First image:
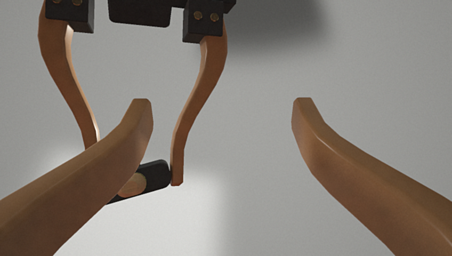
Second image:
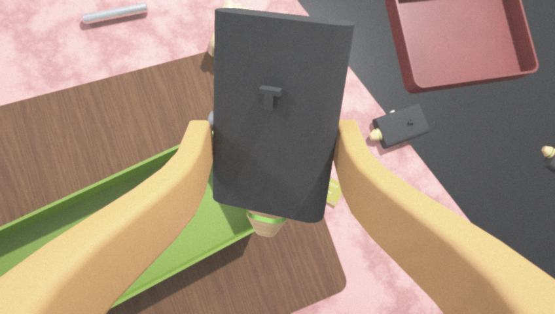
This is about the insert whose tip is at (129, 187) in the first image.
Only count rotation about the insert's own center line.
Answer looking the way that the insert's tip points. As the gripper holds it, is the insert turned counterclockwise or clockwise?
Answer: Clockwise
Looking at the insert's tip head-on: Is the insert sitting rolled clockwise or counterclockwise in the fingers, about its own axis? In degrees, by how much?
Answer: Counterclockwise, 16°
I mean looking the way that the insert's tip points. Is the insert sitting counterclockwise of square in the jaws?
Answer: No
